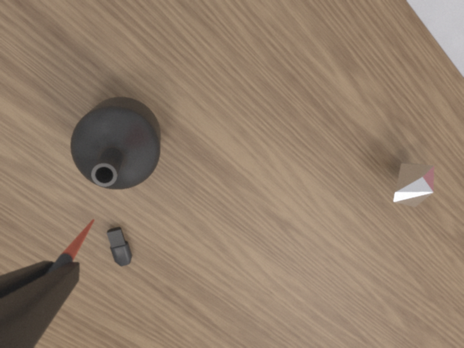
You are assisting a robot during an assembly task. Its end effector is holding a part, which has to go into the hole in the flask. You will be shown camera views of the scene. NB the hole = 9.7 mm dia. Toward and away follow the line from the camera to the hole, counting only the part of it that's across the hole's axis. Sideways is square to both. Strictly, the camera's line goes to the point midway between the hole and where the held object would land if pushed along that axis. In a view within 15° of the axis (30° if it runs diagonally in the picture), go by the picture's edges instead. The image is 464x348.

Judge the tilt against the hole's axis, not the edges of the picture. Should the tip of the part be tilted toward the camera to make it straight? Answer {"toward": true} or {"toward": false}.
{"toward": false}
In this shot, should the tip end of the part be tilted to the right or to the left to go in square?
It should be tilted to the left.
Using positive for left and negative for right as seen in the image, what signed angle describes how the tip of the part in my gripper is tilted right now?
-7°
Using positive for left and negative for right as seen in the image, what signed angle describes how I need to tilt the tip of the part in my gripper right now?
7°
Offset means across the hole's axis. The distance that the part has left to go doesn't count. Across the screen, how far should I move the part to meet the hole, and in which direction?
3.8 mm to the left
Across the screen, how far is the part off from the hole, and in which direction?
3.8 mm to the right
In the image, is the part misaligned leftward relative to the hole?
No
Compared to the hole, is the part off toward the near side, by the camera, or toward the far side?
Toward the far side, 9.9 mm.
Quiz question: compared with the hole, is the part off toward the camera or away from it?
Away from it
